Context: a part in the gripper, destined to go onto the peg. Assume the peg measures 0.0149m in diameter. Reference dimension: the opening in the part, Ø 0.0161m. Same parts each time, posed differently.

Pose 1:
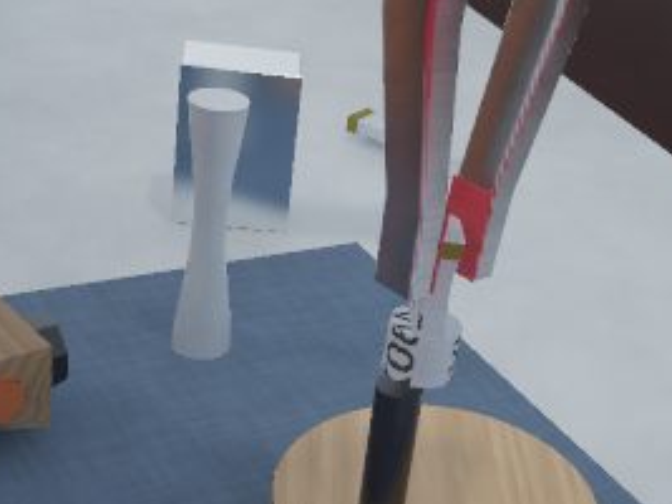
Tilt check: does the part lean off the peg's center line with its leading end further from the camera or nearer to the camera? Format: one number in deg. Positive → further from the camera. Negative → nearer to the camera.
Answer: -3

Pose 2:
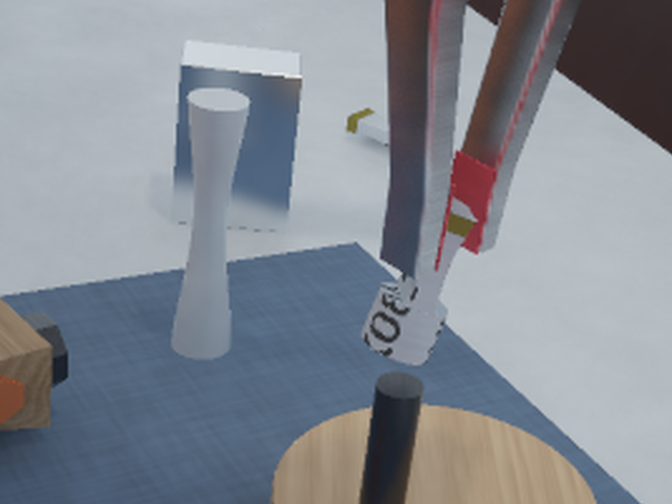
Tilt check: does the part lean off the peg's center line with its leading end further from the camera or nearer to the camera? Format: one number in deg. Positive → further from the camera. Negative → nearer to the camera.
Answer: -11

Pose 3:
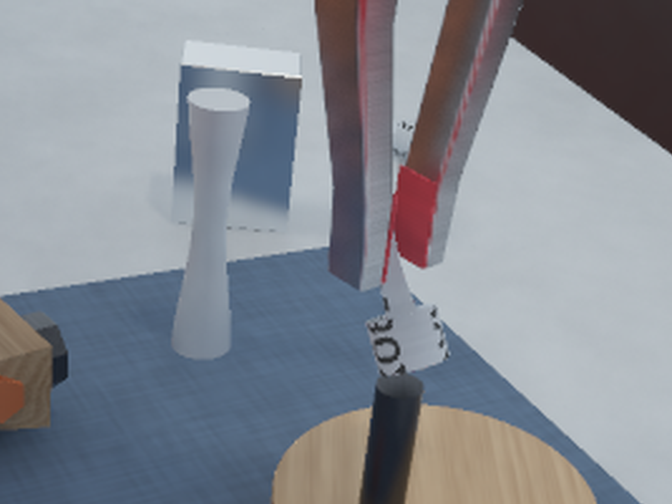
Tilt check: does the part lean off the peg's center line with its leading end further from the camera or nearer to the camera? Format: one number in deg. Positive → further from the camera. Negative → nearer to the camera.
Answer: -24

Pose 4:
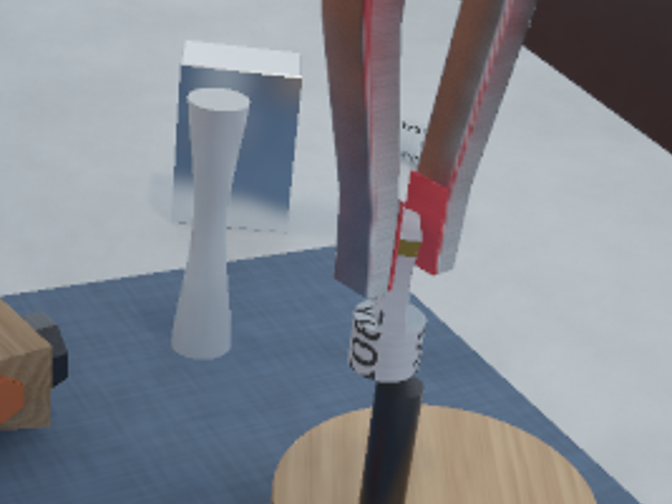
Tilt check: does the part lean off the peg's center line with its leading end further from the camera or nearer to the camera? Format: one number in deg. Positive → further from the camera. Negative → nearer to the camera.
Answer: 0

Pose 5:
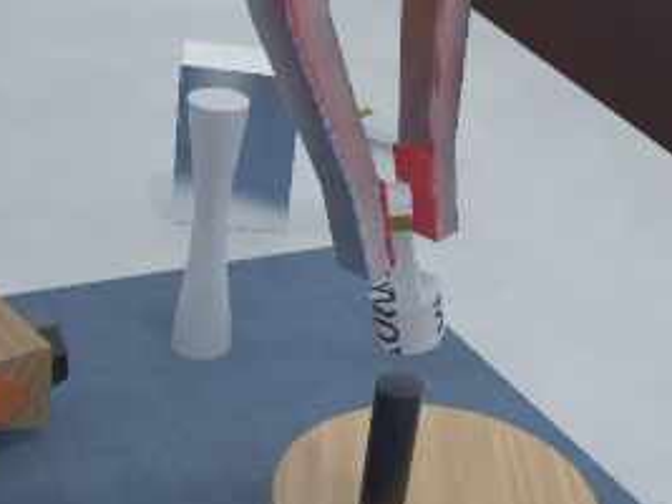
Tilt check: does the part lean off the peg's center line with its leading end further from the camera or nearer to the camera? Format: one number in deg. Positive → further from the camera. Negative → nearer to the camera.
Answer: 5

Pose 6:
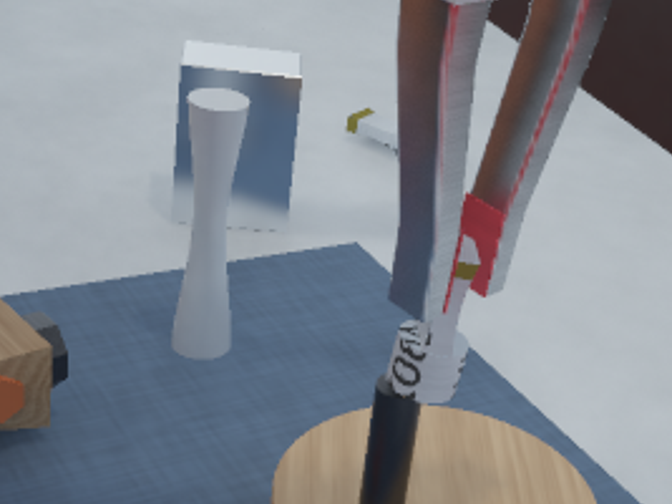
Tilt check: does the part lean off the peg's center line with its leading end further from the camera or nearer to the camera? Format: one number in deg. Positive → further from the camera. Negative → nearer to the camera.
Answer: -2

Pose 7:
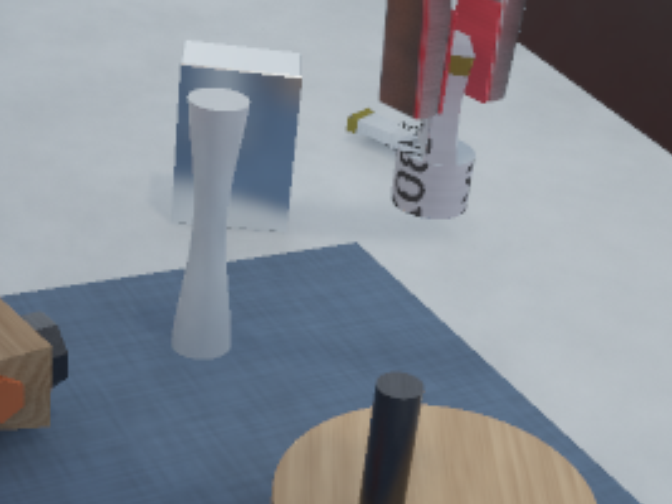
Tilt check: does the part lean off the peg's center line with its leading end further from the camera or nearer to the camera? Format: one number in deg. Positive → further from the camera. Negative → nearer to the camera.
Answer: 0

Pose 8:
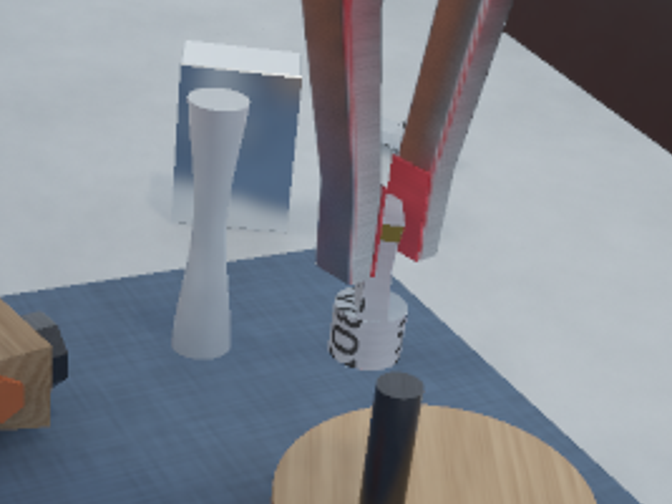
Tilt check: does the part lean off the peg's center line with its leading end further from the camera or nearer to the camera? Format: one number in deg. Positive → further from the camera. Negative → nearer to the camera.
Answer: -1
